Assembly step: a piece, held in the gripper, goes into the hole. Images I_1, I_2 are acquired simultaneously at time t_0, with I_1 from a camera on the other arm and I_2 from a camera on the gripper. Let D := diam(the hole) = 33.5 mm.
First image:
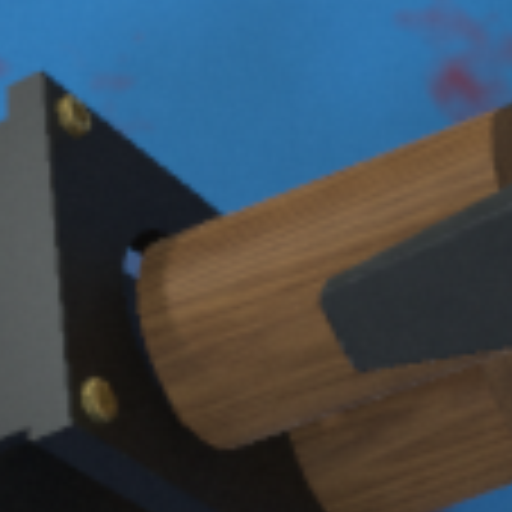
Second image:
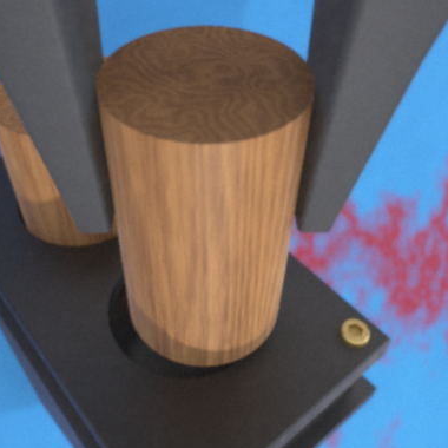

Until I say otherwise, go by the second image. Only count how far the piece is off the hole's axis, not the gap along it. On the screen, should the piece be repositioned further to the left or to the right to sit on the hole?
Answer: It should be repositioned further to the left.
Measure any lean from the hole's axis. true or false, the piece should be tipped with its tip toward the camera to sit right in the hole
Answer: false
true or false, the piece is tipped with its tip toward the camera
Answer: true
